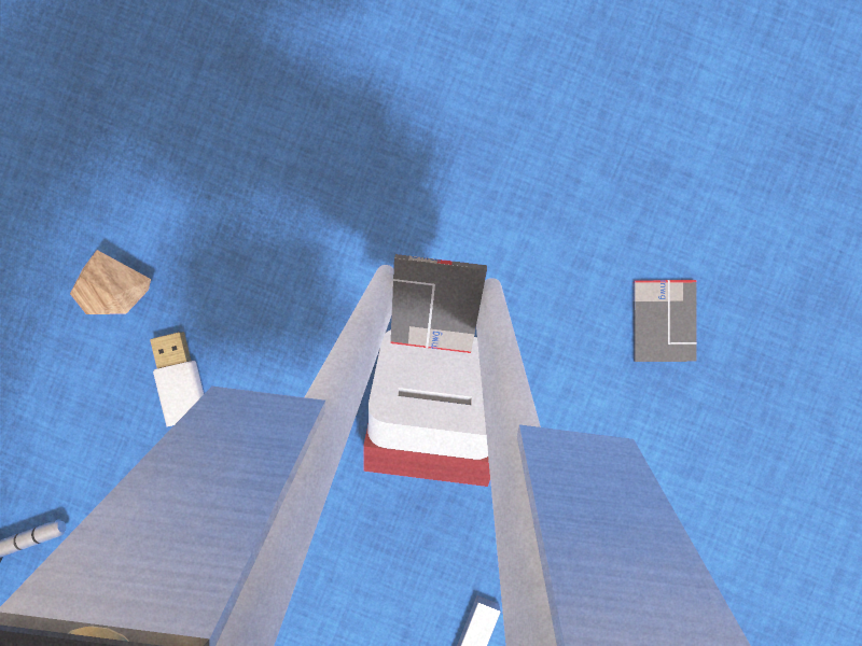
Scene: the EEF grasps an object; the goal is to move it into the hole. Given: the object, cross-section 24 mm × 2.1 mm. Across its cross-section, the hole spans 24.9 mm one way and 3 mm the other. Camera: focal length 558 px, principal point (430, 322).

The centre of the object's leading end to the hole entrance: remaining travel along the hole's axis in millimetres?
29 mm
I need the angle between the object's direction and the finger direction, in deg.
65 degrees
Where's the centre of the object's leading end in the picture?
(430, 346)
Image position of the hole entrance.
(434, 396)
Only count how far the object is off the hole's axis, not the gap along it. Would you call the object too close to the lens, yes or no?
Yes
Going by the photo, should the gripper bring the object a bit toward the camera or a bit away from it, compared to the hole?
A bit away from the camera, 4 mm.
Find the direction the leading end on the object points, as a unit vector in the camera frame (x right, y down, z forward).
[-0.08, 0.71, 0.70]
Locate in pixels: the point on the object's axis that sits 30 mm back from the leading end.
(440, 267)
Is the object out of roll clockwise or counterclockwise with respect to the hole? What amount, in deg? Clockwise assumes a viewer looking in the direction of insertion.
0 degrees
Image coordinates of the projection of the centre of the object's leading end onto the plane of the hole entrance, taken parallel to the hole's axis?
(423, 404)
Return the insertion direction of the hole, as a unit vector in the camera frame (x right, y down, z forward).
[-0.08, 0.71, 0.70]
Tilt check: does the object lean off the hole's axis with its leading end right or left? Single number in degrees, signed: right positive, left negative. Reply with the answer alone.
0
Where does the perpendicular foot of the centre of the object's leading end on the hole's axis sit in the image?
(443, 337)
